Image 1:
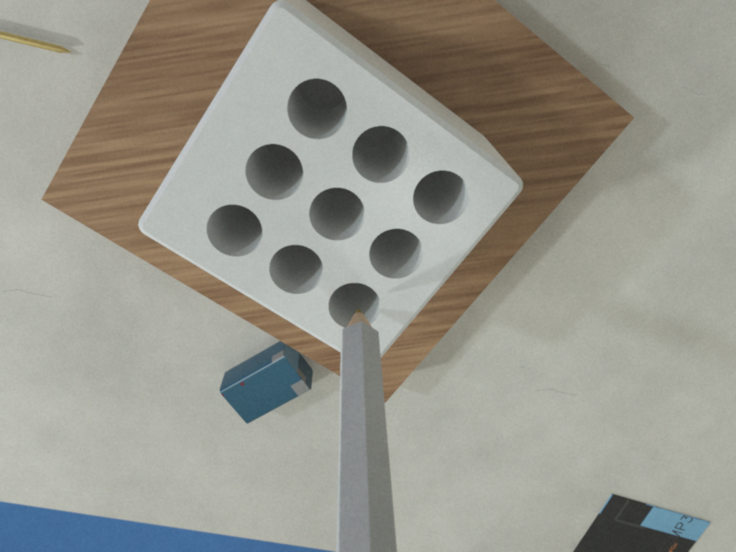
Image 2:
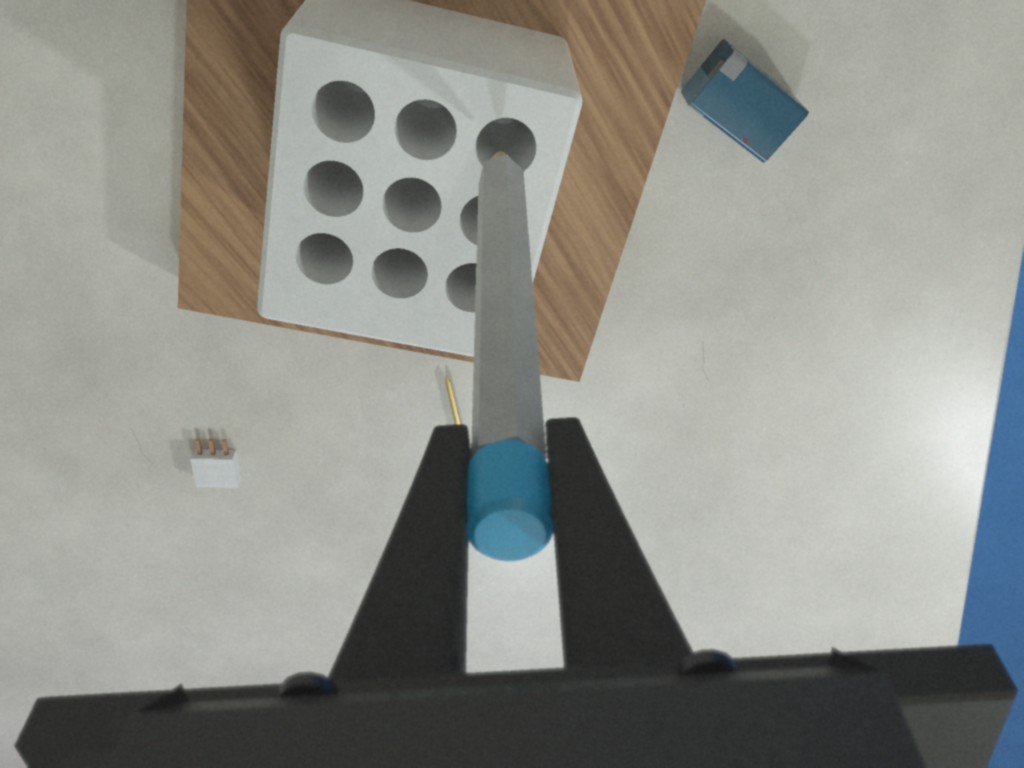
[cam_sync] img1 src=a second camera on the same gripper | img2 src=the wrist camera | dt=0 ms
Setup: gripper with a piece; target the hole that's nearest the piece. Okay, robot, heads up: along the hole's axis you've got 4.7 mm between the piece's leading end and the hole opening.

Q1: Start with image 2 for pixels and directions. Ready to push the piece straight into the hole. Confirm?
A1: Yes. It's lined up and straight, so push it straight in.
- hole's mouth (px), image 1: (354,306)
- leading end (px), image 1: (358,310)
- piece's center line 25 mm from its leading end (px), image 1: (360,358)
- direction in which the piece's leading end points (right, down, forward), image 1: [-0.03, -0.41, 0.91]
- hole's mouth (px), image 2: (505,147)
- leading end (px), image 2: (500,152)
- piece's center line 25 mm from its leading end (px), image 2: (501,193)
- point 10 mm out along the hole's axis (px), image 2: (506,162)
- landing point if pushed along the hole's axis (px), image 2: (500,145)
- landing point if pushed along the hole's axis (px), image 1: (358,303)
